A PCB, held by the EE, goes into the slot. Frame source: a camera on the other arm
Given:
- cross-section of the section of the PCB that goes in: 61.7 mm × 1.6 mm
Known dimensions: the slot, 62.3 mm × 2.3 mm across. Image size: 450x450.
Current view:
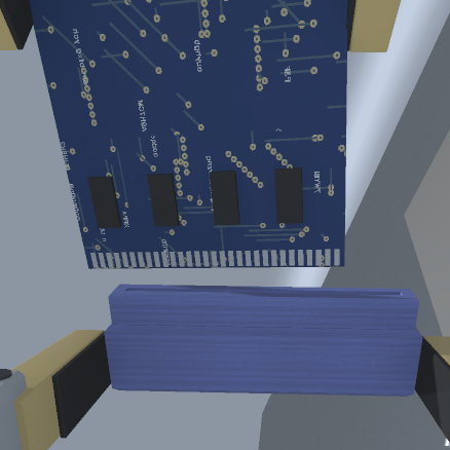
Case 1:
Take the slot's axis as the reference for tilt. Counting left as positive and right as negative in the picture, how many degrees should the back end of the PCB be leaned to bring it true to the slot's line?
-4°
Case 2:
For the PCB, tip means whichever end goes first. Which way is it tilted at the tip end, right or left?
right
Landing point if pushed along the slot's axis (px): (211, 282)
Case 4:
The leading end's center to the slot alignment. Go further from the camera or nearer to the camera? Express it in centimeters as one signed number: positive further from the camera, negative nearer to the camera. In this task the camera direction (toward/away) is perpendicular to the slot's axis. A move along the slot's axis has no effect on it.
-0.7
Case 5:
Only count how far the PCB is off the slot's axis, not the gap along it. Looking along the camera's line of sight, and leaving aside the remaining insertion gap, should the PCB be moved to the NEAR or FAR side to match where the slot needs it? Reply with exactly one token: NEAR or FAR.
NEAR
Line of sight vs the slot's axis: 72°
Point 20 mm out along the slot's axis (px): (264, 199)
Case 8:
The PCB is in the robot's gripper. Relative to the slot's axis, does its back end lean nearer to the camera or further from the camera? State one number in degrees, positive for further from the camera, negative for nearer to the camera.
-1
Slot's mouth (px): (263, 291)
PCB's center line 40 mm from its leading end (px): (189, 69)
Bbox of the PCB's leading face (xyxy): [92, 264, 340, 269]
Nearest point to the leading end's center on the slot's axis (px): (263, 274)
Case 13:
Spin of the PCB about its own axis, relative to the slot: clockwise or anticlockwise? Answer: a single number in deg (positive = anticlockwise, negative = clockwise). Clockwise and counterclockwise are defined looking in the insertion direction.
-9
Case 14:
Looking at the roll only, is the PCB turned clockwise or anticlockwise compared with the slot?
Clockwise
